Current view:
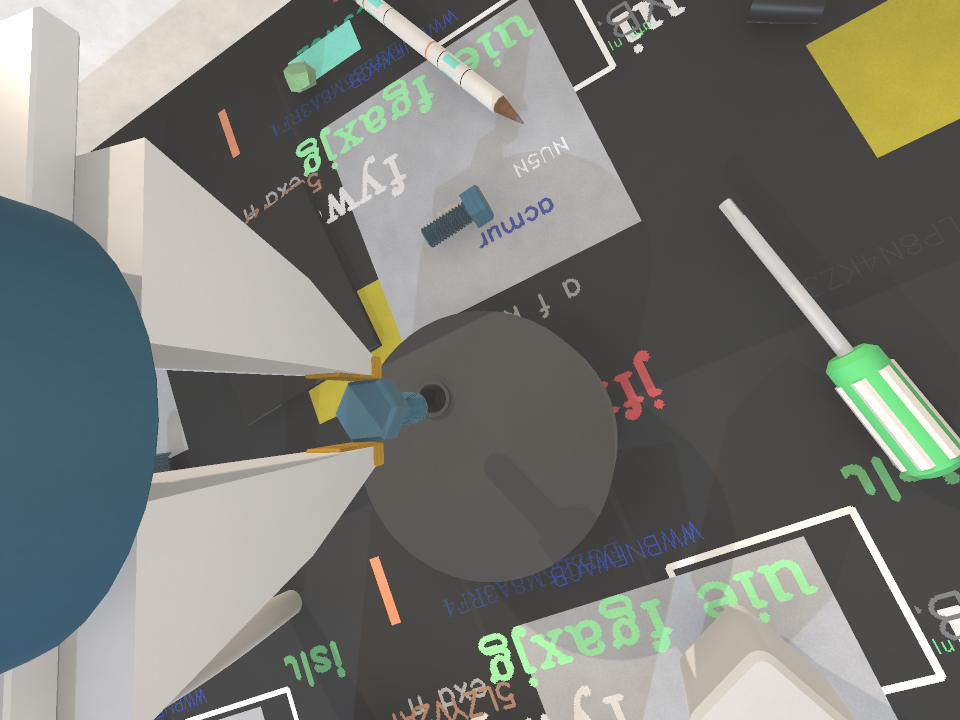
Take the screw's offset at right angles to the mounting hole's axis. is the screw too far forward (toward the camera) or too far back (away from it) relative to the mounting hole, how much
too far forward, 2.6 mm
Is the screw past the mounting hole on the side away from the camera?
No
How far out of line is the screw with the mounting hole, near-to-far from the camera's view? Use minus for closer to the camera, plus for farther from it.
-2.6 mm
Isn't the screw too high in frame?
No
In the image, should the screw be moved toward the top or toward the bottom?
Top
